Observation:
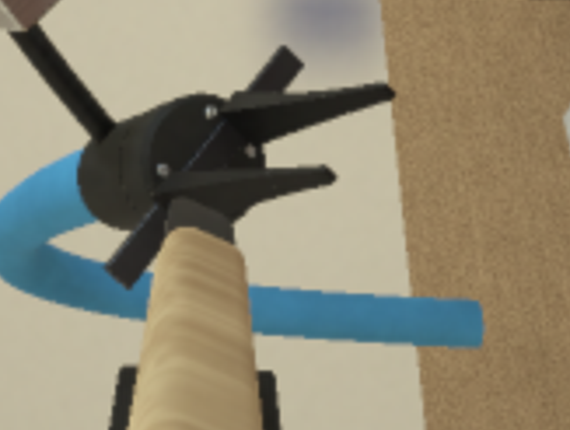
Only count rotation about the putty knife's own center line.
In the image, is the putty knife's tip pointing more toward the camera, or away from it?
away
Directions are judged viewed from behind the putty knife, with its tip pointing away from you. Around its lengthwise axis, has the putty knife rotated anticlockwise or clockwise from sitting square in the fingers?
clockwise
